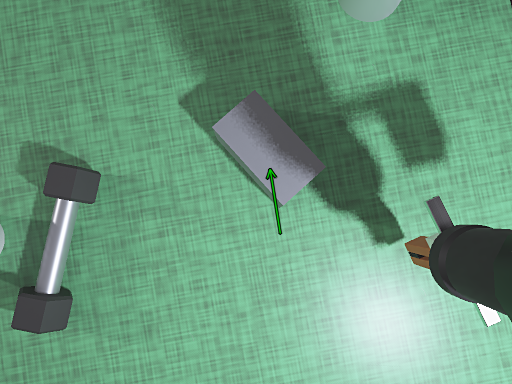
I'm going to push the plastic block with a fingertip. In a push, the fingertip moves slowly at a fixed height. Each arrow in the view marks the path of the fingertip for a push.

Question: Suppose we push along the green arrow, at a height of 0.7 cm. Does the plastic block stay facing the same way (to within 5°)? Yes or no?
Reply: No

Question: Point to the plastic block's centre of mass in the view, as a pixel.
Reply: (267, 152)
